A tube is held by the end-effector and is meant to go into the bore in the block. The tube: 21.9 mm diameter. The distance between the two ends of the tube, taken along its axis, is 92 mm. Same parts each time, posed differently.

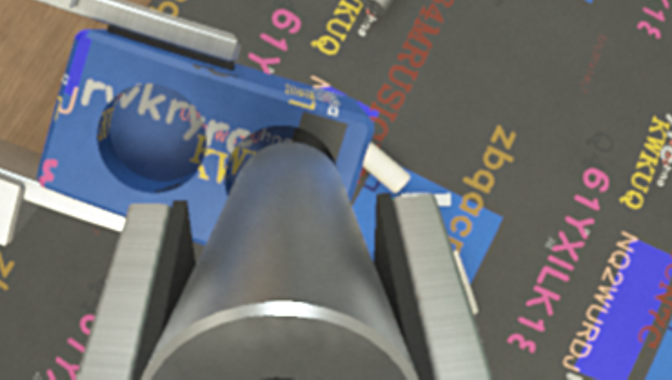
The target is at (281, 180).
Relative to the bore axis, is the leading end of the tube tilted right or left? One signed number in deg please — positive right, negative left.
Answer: 0
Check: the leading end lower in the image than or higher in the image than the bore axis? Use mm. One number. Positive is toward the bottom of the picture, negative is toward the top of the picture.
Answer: +2.0
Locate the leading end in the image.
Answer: (289, 195)

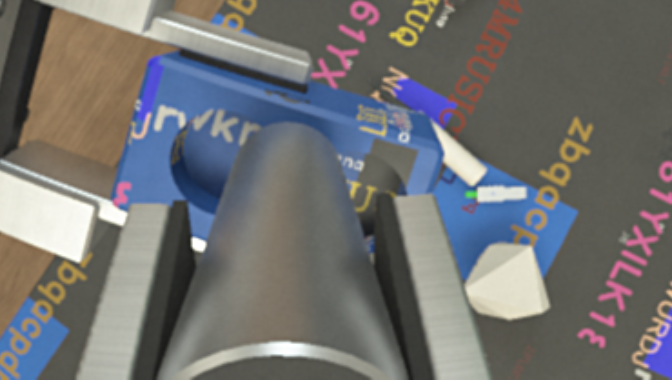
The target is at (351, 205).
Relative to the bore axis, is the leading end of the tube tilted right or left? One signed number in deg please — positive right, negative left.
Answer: -7
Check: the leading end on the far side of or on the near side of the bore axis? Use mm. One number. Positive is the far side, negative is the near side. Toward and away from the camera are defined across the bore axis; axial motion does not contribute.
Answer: -4.6
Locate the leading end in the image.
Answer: (287, 175)

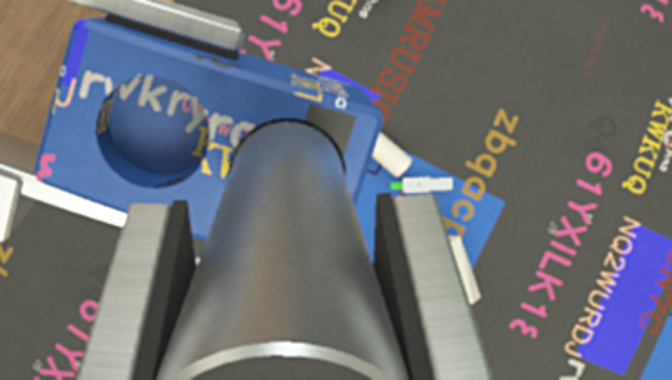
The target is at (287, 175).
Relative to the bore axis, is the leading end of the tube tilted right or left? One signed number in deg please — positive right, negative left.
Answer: 0
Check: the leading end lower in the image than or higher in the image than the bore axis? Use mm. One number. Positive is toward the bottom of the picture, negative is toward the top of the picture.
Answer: 0.0
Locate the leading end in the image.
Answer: (287, 175)

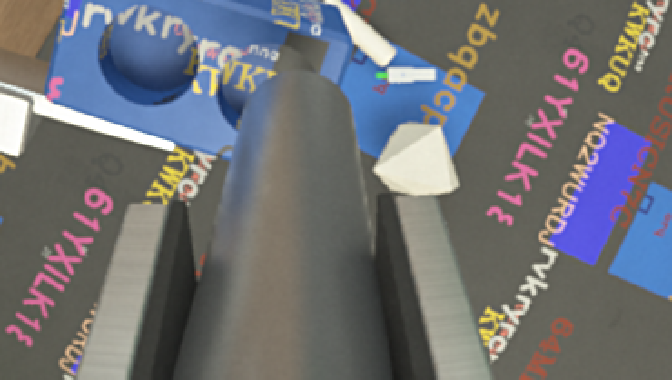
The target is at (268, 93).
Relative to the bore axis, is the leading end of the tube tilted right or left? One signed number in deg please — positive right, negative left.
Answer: +2
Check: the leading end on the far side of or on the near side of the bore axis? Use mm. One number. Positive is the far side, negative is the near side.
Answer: -0.9
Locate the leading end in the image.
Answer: (297, 122)

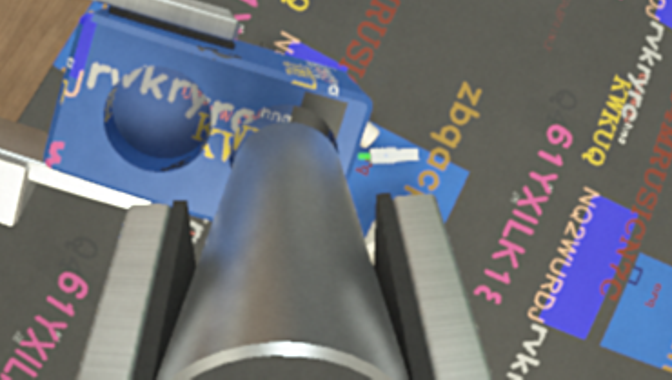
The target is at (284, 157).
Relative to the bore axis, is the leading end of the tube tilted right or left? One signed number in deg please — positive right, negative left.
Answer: +3
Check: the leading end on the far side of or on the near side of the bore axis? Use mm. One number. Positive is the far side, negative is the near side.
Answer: +0.5
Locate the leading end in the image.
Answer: (287, 175)

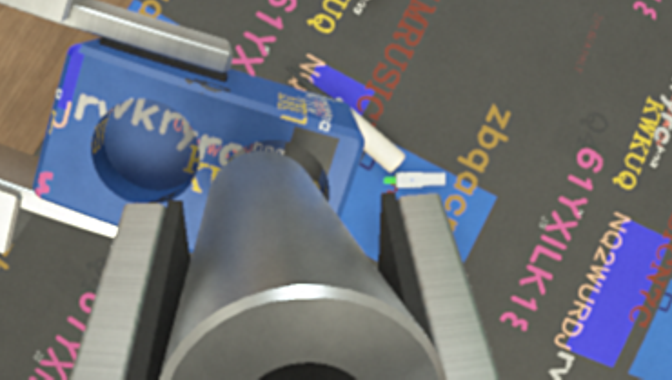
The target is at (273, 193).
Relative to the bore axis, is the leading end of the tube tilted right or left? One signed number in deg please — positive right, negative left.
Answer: -3
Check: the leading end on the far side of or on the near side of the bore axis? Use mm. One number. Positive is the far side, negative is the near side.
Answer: +0.3
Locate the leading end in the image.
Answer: (262, 204)

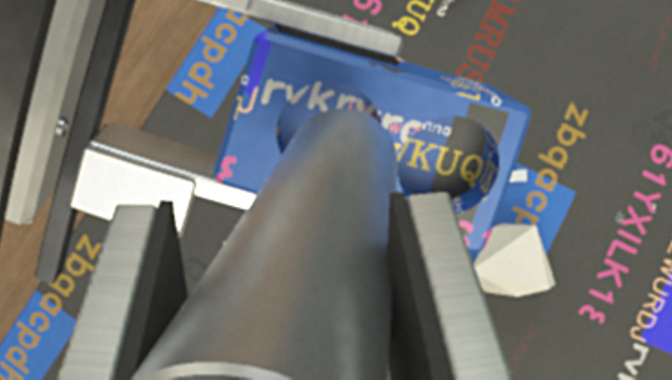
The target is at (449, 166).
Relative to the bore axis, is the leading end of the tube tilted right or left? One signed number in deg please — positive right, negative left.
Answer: +6
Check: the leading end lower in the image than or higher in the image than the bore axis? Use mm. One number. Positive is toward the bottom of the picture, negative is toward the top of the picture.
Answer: -5.9
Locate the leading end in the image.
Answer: (342, 161)

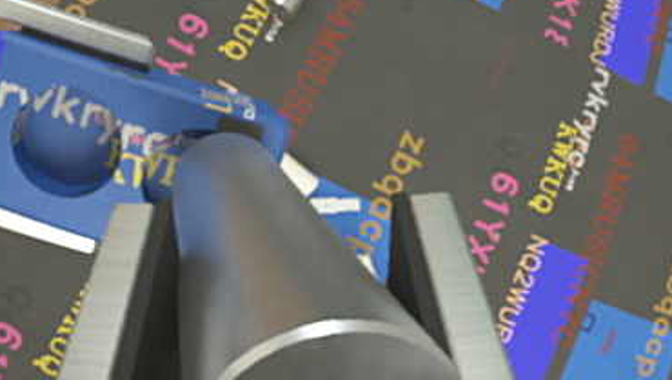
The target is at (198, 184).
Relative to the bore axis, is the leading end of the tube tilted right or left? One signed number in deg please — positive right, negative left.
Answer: -2
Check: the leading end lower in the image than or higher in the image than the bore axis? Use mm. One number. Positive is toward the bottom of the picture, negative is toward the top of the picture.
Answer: -0.6
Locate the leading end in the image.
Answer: (226, 185)
